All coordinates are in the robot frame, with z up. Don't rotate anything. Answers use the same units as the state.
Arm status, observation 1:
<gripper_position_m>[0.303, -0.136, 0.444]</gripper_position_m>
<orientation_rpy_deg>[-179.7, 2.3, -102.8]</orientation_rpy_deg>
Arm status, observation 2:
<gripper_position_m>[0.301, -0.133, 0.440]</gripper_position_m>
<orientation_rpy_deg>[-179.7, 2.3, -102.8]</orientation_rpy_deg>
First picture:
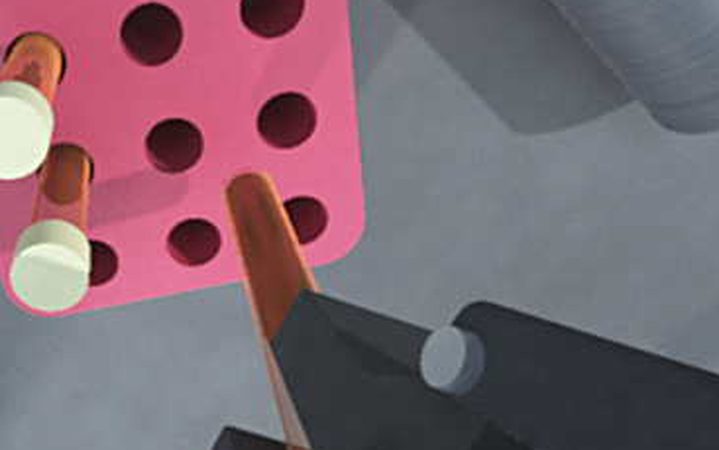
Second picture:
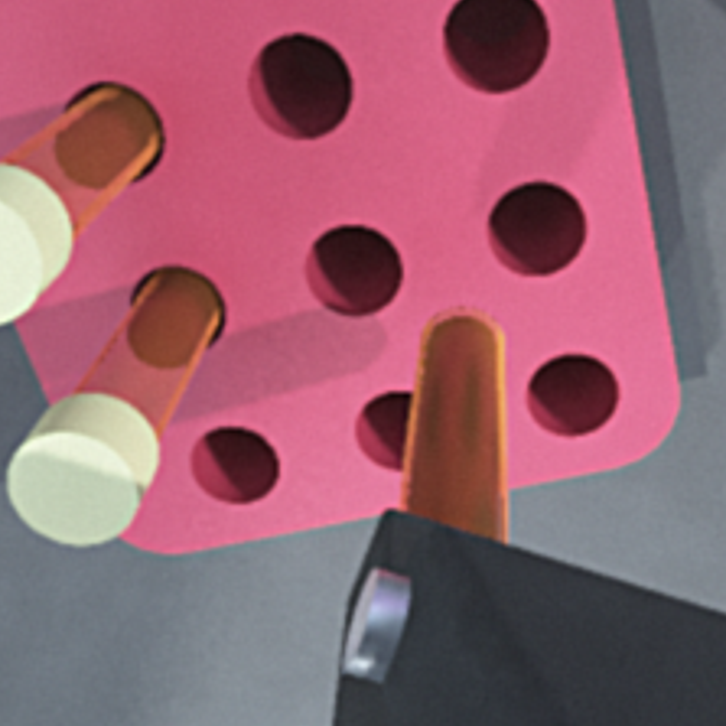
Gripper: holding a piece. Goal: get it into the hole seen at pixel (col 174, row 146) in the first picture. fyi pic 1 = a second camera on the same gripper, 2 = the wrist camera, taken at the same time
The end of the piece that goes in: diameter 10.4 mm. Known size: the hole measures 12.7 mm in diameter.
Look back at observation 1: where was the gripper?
[0.303, -0.136, 0.444]
